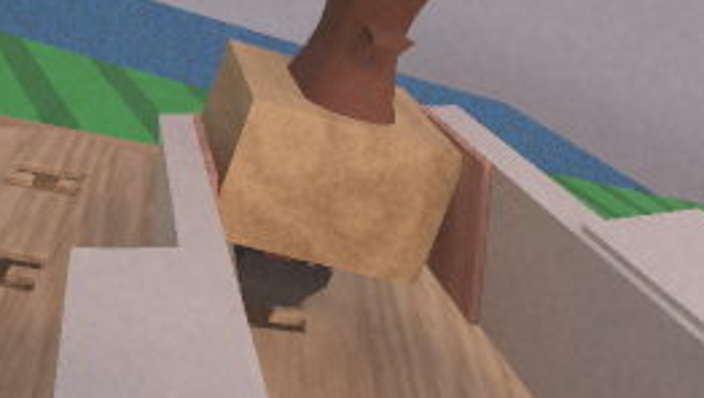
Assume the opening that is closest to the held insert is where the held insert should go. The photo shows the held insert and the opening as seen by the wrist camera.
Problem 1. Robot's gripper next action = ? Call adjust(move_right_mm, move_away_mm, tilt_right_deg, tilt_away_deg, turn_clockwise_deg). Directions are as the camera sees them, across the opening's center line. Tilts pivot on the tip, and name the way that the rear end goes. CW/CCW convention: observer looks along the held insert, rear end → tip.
adjust(-0.8, 4.9, -10, 0, 7)

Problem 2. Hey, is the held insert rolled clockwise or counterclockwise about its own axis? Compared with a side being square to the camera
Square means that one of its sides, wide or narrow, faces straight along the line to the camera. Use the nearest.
counterclockwise

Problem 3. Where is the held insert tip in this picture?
(263, 292)

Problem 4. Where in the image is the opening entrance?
(255, 306)

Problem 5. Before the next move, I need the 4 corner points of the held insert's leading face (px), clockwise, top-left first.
(238, 276), (282, 287), (289, 308), (243, 297)

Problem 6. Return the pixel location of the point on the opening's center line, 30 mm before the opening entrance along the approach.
(286, 134)

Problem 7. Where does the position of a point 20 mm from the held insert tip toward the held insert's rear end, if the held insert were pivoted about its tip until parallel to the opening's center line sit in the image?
(284, 175)

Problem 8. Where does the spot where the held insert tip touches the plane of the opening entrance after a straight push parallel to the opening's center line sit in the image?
(258, 319)

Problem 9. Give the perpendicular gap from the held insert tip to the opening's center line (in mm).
5 mm
